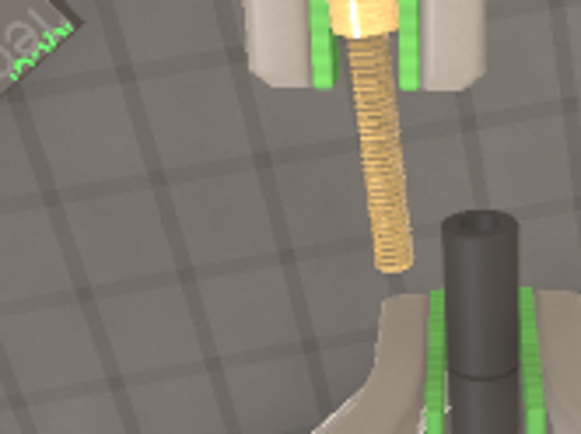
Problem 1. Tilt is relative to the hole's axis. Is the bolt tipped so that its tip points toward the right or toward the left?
Its tip points toward the right.
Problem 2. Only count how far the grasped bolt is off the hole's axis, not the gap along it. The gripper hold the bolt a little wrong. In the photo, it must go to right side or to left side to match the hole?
Right side
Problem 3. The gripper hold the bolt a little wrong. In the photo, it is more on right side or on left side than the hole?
Left side
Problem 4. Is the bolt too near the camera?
Yes
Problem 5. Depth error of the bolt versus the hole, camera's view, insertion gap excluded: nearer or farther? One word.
nearer
